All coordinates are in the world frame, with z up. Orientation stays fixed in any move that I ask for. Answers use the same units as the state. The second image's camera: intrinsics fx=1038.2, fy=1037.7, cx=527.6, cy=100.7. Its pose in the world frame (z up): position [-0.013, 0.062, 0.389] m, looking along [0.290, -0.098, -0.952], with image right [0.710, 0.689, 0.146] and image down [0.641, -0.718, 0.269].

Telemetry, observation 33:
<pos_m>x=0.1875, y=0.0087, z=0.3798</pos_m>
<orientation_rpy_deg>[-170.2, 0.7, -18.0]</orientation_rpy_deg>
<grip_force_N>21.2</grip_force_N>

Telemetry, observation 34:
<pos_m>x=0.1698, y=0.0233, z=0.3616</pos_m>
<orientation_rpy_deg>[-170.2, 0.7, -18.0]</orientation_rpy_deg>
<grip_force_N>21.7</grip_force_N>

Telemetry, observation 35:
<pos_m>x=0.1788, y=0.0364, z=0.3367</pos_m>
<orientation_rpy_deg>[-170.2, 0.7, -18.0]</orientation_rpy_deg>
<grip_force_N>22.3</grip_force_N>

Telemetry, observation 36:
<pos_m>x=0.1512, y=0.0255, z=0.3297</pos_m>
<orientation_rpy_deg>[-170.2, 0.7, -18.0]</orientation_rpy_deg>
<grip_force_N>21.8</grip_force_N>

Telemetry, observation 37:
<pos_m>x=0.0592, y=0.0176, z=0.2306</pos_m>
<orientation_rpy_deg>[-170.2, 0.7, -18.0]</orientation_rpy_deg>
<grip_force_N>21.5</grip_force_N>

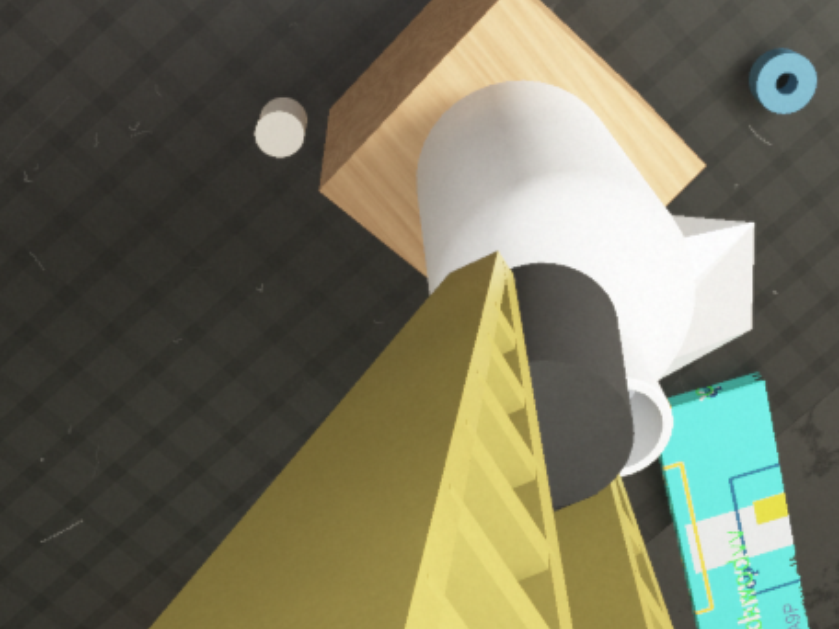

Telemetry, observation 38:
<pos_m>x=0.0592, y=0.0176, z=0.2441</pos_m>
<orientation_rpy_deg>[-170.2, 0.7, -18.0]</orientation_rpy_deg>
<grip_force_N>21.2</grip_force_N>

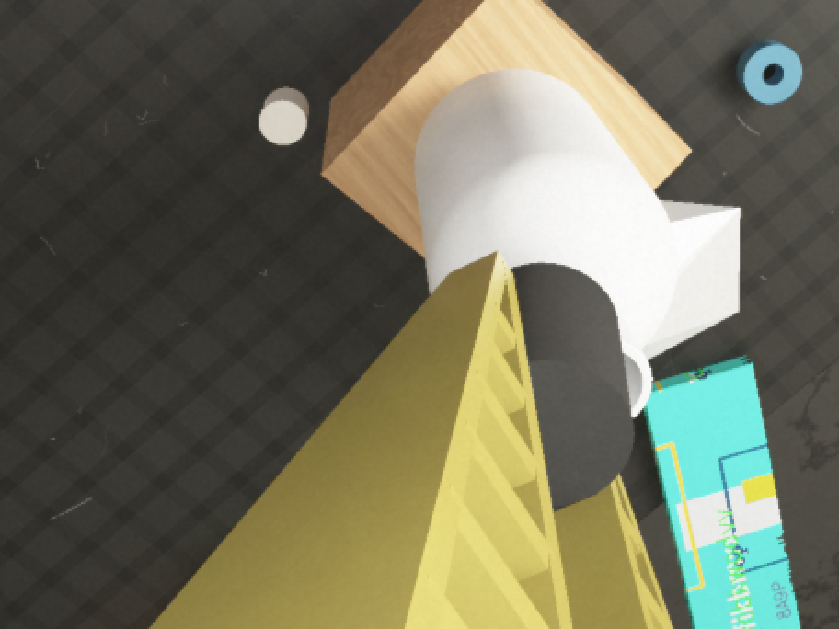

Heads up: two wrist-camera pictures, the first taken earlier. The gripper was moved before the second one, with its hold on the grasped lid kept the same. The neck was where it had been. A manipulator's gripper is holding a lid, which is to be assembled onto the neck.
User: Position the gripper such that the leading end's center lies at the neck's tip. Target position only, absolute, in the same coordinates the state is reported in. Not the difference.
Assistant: x=0.0837, y=0.0118, z=0.2284

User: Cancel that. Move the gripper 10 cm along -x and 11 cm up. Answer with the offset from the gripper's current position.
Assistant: x=-0.1000, y=0.0000, z=0.1100
